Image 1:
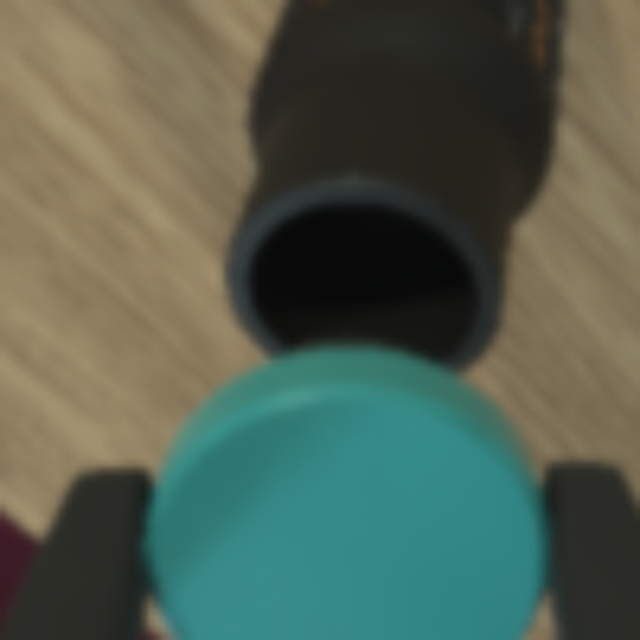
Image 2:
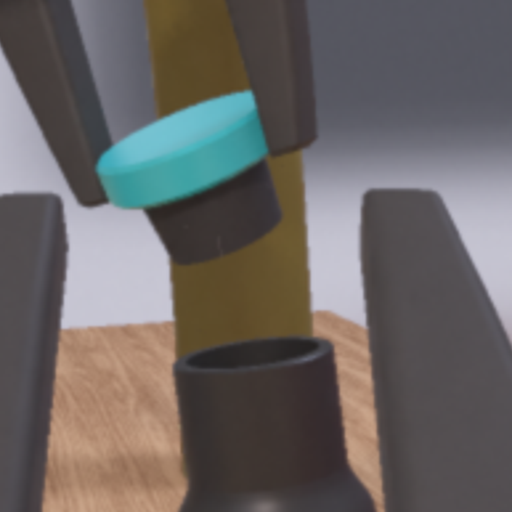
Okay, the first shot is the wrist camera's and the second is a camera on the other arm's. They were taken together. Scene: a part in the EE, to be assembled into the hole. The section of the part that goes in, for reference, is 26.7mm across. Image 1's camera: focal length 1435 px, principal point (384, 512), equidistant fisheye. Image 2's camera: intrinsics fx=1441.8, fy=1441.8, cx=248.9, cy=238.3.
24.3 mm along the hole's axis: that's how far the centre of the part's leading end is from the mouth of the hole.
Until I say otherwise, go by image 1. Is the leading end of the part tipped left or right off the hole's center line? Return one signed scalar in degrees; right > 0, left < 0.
-5

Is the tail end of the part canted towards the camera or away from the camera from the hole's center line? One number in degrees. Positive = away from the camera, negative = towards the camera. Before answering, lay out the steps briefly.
Leading end at (349, 441)
20 mm back along its center line: (347, 547)
If it were straight, that would be at (317, 589)
The difference has a component of 39.1 px towards the camera
At about 6.63 px/mm, that's 39.1 / 6.63 = 5.9 mm
Its tail end leans asin(5.9 / 20) = 17° that way, so its leading end points away from the camera
Answer: -17

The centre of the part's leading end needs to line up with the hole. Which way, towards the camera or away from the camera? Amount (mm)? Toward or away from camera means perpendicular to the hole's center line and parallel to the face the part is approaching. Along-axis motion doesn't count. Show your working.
Image 1: leading end at (349, 441), hole at (362, 295)
Image 2: leading end at (226, 236), hole at (252, 353)
Let g be the gap along the axis, d the offset away from image 1's camera, and s the offset to the right in image 1
s ≈ 2.1 mm
In image 1 it looks 15.2 mm out along the axis: 0.65 g + 0.76 d - 0.01 s = 15.2
In image 2 it looks 24.0 mm out along the axis: 0.98 g + 0.15 d + 0.11 s = 24.0
Solving: g = 24.4 mm, d = -0.8 mm
Answer: 0.8 mm away

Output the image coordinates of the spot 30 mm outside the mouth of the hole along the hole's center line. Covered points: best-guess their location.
(319, 481)

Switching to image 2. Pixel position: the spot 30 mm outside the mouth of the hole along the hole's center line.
(233, 207)

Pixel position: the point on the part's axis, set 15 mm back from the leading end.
(198, 169)

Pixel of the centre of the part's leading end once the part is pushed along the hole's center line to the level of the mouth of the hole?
(242, 353)

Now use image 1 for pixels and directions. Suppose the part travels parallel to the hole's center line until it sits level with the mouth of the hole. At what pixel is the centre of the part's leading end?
(380, 295)
